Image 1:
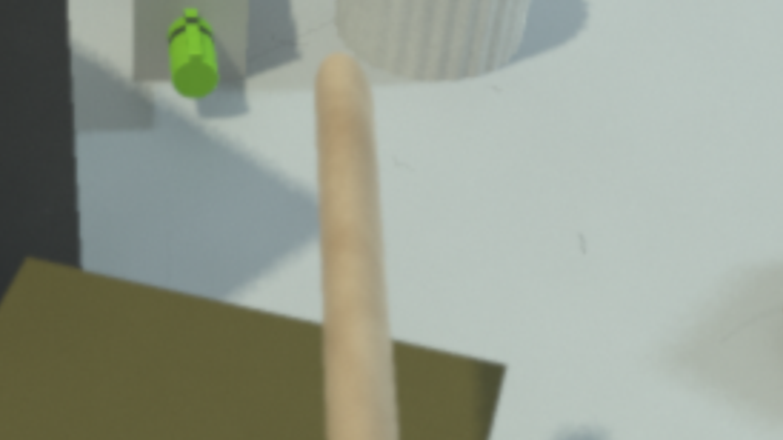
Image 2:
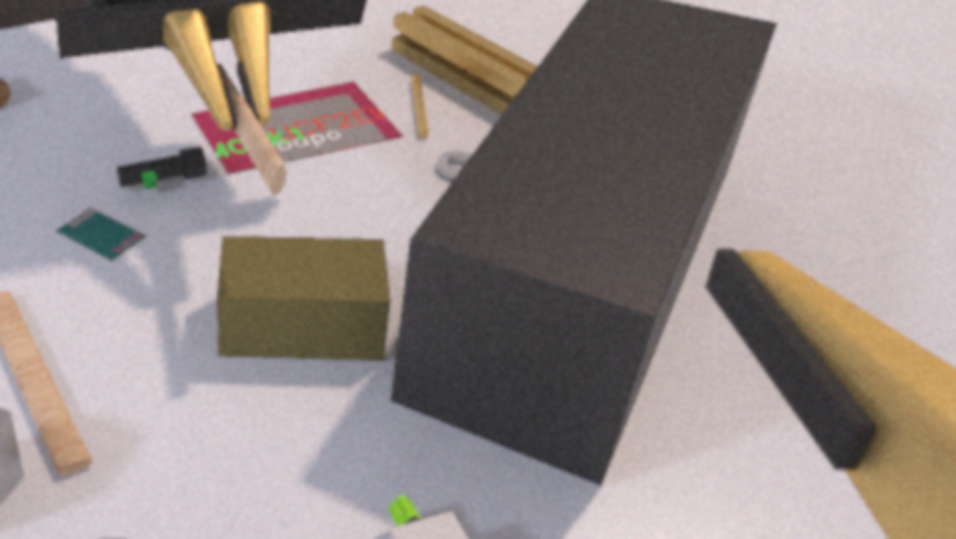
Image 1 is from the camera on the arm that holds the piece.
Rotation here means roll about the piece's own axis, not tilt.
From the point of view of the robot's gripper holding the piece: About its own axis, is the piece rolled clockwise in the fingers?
No

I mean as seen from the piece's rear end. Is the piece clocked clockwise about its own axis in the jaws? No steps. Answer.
No

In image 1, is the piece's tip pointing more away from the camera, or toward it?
Away

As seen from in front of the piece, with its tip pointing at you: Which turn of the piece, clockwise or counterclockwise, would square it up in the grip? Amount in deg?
12.2° counterclockwise
